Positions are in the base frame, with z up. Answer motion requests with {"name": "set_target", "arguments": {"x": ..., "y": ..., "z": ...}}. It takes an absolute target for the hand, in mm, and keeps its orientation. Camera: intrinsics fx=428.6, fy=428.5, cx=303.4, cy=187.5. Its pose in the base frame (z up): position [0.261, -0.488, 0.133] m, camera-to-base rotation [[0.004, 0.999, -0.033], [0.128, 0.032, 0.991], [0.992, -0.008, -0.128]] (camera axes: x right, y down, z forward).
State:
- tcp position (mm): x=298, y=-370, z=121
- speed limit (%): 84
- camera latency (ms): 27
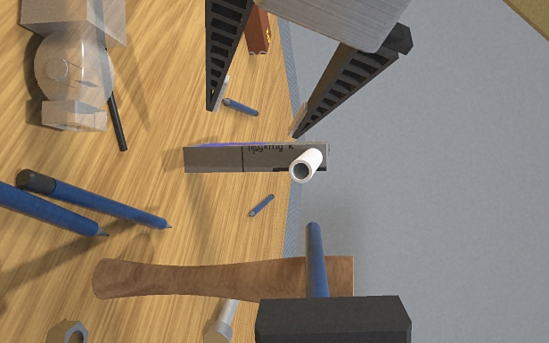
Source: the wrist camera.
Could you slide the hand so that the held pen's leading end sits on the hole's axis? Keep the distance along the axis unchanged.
{"name": "set_target", "arguments": {"x": 272, "y": -376, "z": 113}}
